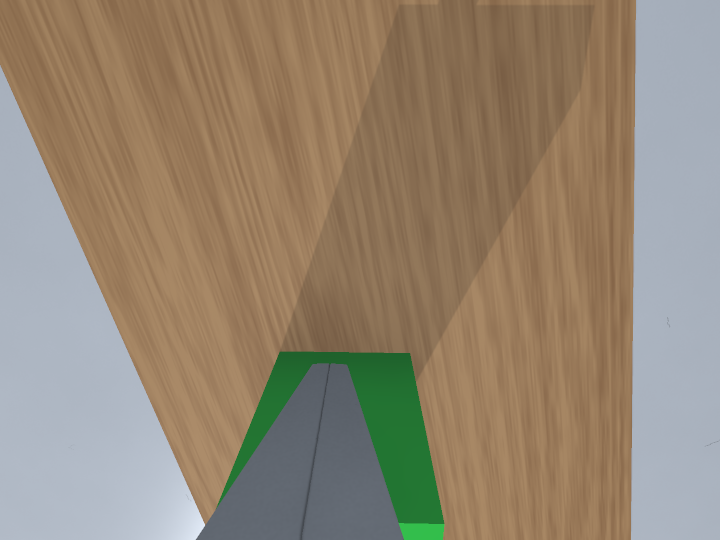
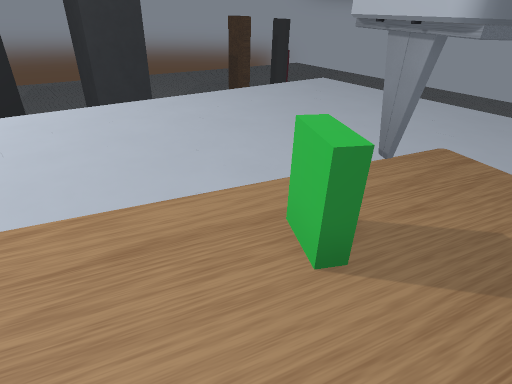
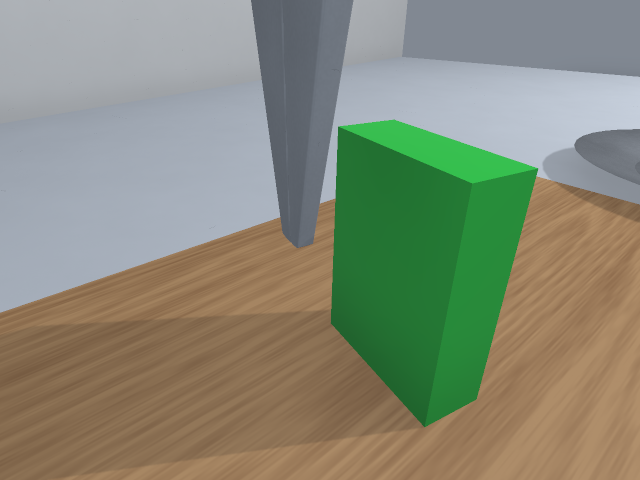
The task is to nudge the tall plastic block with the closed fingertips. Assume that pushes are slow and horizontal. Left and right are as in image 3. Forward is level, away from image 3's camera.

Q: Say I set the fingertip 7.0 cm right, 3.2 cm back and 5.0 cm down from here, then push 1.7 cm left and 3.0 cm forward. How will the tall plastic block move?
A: It slides along with almost no turn.
